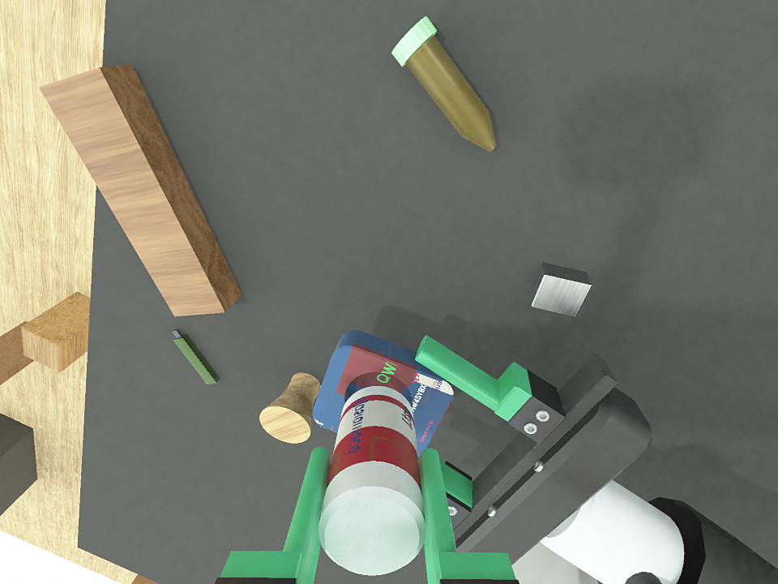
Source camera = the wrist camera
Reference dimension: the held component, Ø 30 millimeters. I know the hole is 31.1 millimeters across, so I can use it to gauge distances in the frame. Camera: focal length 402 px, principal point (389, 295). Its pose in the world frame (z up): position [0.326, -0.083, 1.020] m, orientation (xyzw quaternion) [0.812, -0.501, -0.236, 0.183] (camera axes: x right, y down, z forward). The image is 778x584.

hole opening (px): (378, 401)
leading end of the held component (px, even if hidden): (377, 416)
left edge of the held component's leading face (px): (347, 410)
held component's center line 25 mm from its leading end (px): (375, 453)
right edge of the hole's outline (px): (411, 409)
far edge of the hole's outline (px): (372, 428)
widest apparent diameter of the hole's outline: 69 px
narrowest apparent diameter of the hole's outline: 57 px
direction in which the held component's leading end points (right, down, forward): [0.00, -0.25, 0.97]
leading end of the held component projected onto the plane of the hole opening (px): (381, 398)
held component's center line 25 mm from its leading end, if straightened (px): (368, 460)
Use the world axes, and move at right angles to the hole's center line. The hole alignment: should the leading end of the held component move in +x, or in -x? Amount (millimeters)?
2.1 mm -x
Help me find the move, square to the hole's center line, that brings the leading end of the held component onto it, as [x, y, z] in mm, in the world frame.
[-2.1, 0.6, 0.5]
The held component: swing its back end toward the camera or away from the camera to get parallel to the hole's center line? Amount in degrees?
8° away
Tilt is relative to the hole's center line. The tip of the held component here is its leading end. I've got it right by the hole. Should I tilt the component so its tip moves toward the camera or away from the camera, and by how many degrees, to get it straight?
Tip toward the camera, 8°
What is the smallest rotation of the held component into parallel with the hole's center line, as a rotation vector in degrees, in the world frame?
[-3, -9, 1]
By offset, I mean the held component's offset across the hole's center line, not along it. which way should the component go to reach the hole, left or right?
left
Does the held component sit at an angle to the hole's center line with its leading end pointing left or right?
left
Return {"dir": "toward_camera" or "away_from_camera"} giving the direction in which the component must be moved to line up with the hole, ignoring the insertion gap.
{"dir": "away_from_camera"}
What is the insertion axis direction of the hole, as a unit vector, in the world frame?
[-0.22, 0.00, -0.98]
